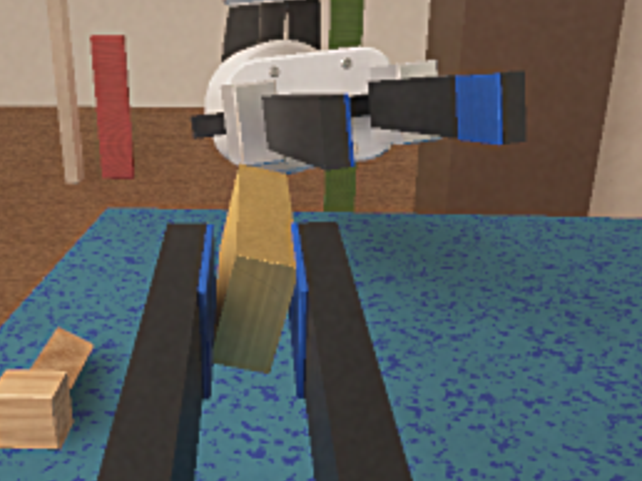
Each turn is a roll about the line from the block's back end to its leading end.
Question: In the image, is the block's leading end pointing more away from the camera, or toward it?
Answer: away
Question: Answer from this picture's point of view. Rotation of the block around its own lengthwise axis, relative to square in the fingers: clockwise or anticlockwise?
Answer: clockwise
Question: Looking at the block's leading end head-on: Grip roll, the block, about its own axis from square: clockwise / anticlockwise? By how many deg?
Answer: anticlockwise, 13.4°
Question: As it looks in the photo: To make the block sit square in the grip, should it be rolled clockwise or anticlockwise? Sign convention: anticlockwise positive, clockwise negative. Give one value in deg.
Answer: 13.4
